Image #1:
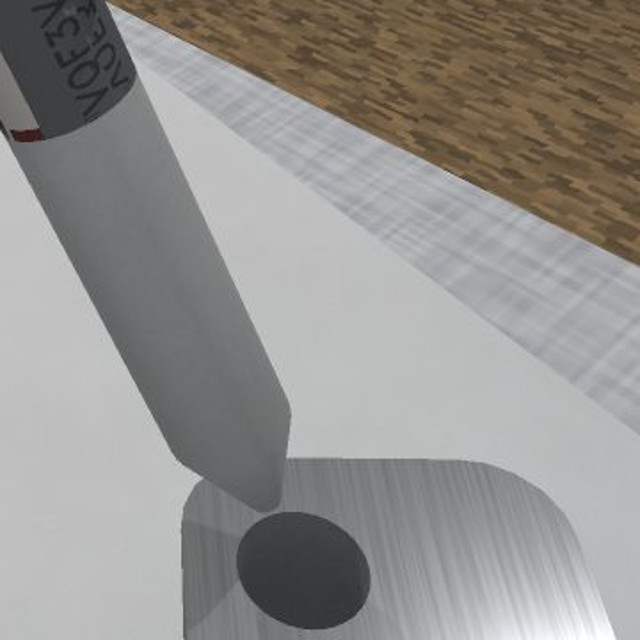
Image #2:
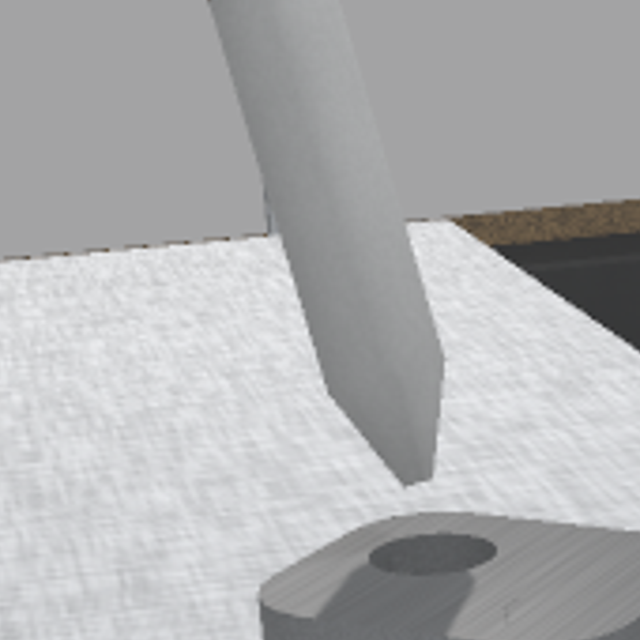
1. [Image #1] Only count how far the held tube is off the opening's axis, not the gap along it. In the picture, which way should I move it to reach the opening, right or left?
right
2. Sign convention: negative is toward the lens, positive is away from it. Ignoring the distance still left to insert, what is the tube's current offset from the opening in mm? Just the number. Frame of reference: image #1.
3.4
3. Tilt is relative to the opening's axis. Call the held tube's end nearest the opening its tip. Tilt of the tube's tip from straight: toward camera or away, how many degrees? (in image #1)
Toward, 4.2°
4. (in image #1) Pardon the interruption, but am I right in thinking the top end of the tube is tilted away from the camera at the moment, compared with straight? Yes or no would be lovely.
Yes
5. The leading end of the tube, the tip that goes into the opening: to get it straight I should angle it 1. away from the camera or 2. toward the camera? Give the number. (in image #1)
1
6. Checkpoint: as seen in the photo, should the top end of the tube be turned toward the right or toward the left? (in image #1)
right
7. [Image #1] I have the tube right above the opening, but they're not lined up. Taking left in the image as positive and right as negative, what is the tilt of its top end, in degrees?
20.6°
